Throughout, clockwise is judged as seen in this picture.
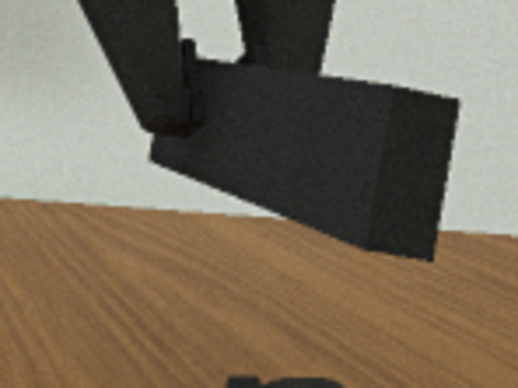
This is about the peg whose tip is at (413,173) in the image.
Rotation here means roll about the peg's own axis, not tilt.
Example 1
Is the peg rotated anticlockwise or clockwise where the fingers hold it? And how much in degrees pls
Clockwise, 6°
